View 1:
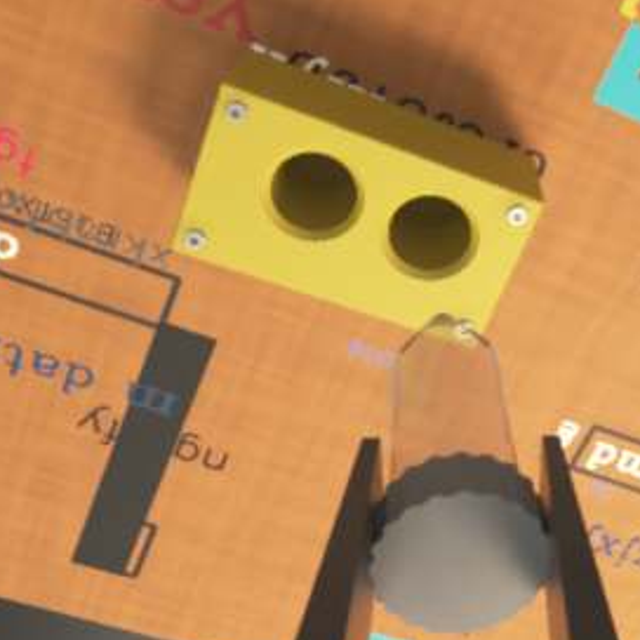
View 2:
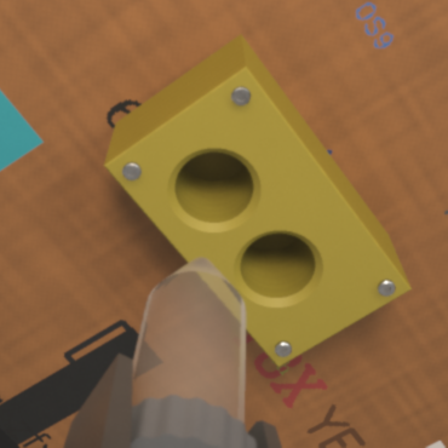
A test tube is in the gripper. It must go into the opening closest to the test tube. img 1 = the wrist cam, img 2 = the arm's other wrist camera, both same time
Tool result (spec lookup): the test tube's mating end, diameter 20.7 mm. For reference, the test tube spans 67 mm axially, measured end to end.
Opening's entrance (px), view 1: (429, 236)
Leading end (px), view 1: (442, 323)
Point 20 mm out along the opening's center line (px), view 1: (427, 274)
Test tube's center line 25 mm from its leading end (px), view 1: (448, 392)
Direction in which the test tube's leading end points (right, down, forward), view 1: [-0.11, -0.37, 0.92]
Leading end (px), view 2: (201, 267)
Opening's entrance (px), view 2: (214, 191)
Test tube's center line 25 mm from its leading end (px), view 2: (193, 333)
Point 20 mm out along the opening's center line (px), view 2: (215, 226)
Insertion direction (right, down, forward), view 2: [-0.01, -0.40, 0.92]
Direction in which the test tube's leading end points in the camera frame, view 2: [0.04, -0.40, 0.92]
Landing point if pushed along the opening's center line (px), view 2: (202, 185)
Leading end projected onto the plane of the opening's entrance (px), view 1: (444, 235)
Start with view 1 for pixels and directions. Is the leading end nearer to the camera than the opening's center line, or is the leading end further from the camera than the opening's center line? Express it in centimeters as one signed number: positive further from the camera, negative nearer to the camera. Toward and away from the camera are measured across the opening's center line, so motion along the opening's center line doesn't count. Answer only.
-0.05
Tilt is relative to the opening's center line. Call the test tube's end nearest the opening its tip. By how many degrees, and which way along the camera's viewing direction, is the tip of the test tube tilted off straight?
2° away from the camera
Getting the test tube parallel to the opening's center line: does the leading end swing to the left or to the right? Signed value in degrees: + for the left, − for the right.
-3
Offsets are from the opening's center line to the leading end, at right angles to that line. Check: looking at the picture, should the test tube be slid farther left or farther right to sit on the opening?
Farther left
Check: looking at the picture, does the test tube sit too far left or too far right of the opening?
Too far right
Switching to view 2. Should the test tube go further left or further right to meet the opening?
right
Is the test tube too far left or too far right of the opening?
left
